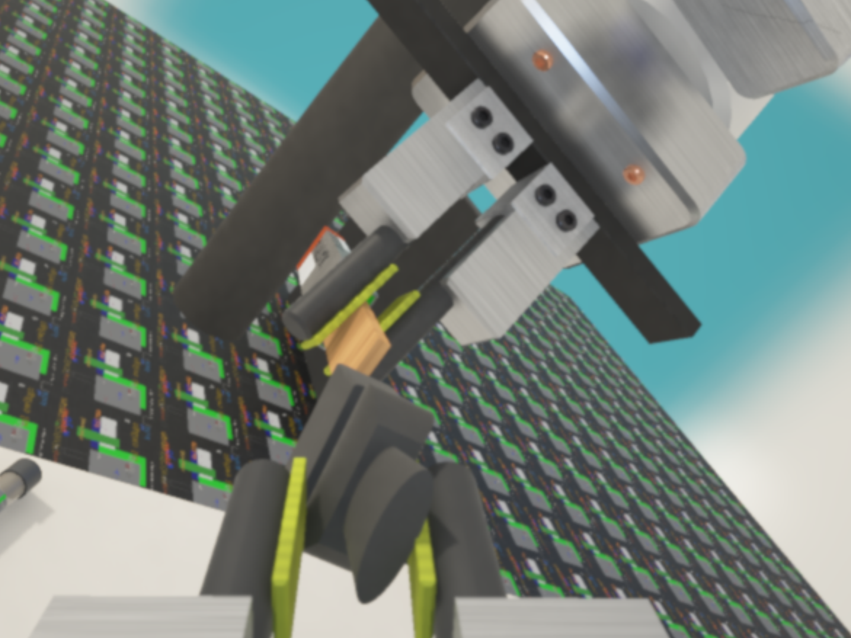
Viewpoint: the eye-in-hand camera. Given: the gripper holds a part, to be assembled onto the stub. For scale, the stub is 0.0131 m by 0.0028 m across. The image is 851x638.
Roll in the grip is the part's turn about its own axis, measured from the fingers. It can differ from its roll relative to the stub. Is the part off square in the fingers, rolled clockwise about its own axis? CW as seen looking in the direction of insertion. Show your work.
Across its leading end, its midline runs from [309, 487] to [365, 374]
Square in the fingers, that would run from [336, 492] to [338, 368]
So it's rolled about 26° clockwise
Final answer: yes
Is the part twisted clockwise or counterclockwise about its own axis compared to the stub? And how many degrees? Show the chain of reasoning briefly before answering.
Across its leading end, its midline runs from [309, 487] to [365, 374]
Matched to the stub, that would run from [302, 484] to [372, 378]
So it's rolled about 7° counterclockwise
Final answer: 7° counterclockwise
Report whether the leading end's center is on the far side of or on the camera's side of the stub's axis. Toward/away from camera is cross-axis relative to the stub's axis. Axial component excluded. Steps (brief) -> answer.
Leading end at [337, 431], stub at [363, 371]
Gap along the axis ≈ 10.5 mm
Pushed straight on, it lands at [333, 408]
Its miss has a component of 27.4 px away from the camera
Scale that way ≈ 5.25 px/mm
Offset = 27.4 / 5.25 = 5.2 mm
Final answer: far side
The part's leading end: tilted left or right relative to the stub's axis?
left
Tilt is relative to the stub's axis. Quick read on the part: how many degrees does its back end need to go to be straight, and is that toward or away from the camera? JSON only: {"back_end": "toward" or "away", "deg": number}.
{"back_end": "away", "deg": 6}
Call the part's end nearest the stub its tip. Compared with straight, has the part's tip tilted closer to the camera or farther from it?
Farther from the camera.
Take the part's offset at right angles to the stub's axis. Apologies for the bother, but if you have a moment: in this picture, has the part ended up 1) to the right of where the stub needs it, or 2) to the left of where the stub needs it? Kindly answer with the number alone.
2
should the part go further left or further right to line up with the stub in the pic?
further right
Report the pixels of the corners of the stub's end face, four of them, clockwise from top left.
[378, 337], [390, 345], [348, 404], [336, 396]
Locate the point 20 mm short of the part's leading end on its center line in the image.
[358, 469]
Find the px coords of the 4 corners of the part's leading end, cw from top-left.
[337, 361], [393, 387], [337, 500], [280, 475]
